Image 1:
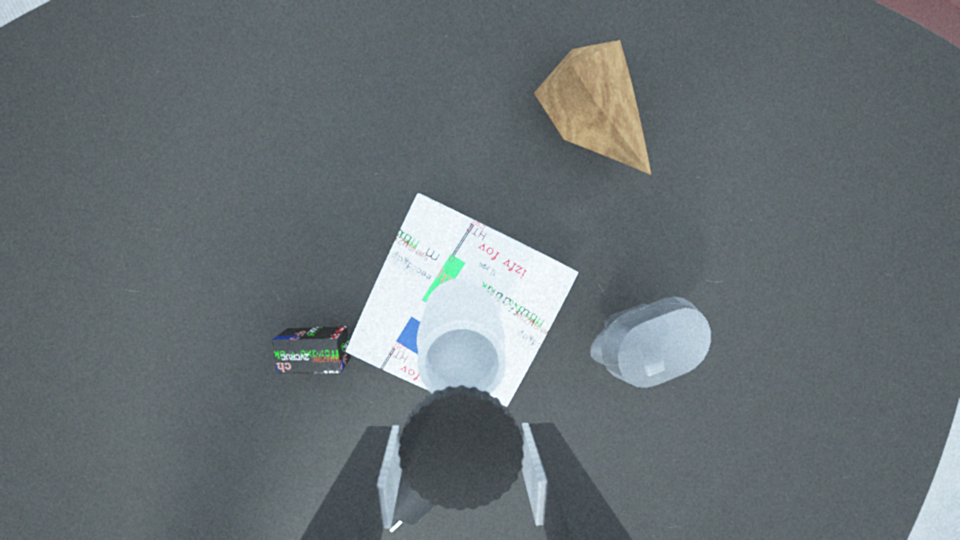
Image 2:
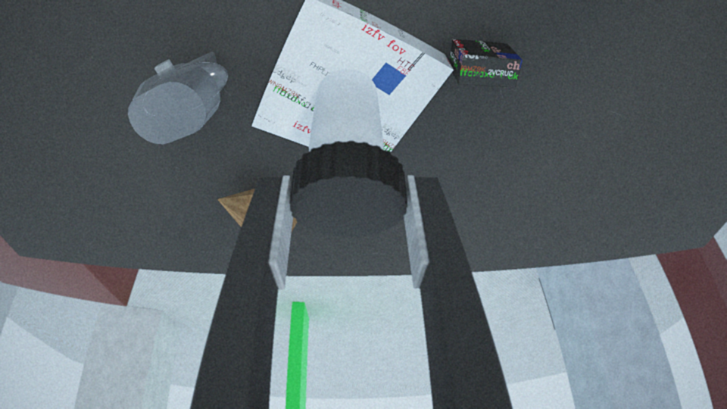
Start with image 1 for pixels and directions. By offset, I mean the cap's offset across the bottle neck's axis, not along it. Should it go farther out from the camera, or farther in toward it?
Farther in toward the camera, 19.2 mm.

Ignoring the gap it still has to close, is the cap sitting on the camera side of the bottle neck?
No

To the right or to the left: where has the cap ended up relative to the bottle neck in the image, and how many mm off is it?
To the left, 1.1 mm

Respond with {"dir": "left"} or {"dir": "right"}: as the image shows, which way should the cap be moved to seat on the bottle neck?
{"dir": "right"}

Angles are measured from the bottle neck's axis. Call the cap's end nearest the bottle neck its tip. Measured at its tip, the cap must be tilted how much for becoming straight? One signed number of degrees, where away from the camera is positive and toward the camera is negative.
-10°

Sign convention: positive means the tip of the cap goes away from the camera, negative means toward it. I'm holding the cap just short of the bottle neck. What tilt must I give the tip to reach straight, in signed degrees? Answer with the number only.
-10

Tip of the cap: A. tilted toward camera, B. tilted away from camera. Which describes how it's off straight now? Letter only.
B
